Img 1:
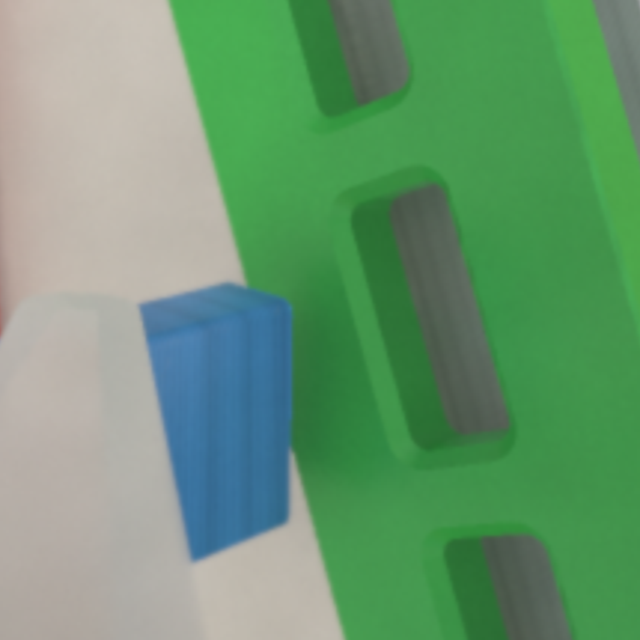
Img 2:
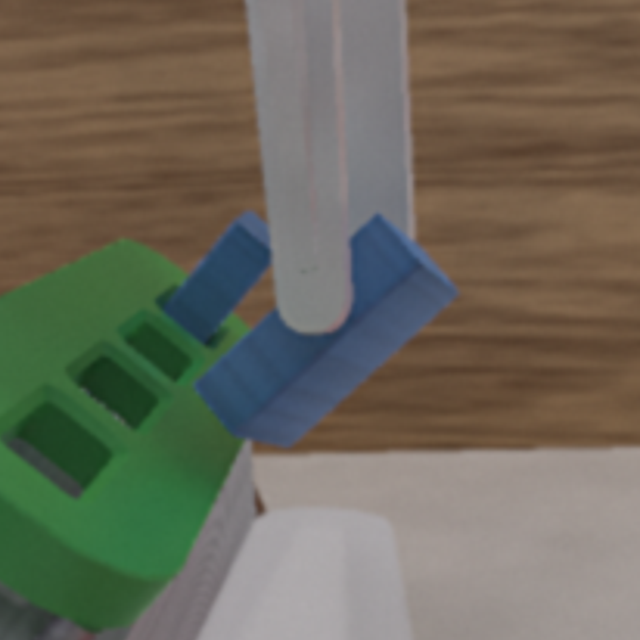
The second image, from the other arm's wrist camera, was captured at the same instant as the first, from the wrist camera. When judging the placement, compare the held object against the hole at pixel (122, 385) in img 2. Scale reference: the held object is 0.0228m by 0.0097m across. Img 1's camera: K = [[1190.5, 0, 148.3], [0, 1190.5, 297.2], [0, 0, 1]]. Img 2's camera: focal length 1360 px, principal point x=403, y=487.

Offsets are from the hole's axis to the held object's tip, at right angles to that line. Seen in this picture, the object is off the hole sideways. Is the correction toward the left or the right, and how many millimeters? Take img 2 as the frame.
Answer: Toward the left, 16 mm

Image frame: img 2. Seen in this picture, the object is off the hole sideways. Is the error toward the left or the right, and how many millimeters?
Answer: Toward the right, 16 mm

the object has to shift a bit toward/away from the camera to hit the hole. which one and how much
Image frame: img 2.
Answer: toward, 4 mm

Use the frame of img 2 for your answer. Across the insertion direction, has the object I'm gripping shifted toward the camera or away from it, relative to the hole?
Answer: It has shifted away from the camera.

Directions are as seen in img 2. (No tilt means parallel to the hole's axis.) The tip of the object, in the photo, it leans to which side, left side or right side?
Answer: left

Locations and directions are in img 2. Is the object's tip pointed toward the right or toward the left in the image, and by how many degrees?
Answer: Toward the left, 7°

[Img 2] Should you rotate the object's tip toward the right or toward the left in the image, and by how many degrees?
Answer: Toward the right, 7°
